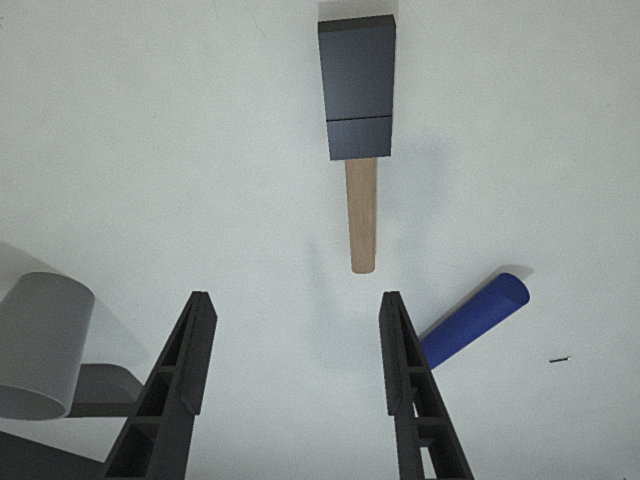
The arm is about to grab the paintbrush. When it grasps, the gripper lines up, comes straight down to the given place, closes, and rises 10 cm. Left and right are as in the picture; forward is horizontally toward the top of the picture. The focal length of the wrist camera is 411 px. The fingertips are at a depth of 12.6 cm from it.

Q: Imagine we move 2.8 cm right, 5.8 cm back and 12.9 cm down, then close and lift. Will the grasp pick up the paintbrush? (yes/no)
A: yes

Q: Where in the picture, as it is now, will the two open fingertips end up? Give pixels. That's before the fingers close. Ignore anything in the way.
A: (312, 171) and (396, 171)

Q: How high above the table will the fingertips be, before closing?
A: 0.4 cm
